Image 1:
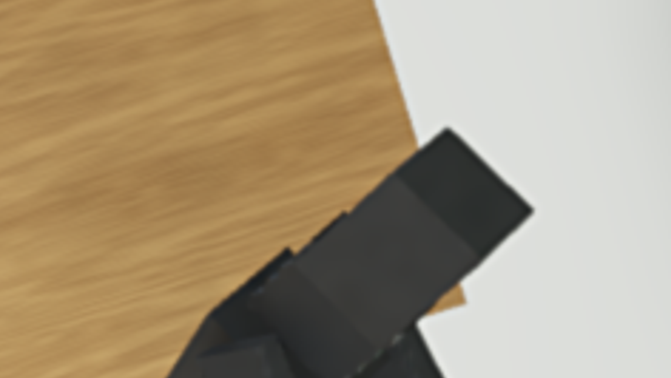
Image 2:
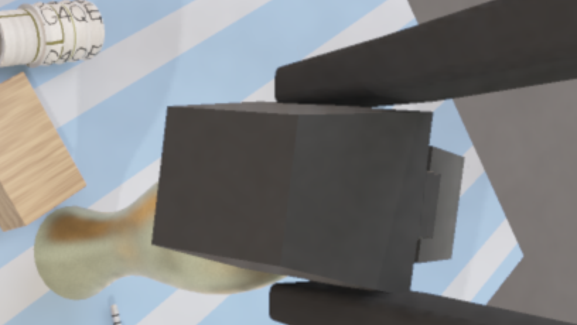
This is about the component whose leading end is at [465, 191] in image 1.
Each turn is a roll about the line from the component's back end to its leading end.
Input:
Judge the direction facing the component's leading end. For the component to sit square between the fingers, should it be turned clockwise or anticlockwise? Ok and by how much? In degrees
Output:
Clockwise, 5°
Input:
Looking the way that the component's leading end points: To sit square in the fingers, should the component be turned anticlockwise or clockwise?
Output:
Anticlockwise
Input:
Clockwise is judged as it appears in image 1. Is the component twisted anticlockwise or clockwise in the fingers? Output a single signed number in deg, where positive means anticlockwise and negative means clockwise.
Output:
5
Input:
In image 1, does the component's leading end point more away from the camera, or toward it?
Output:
Toward
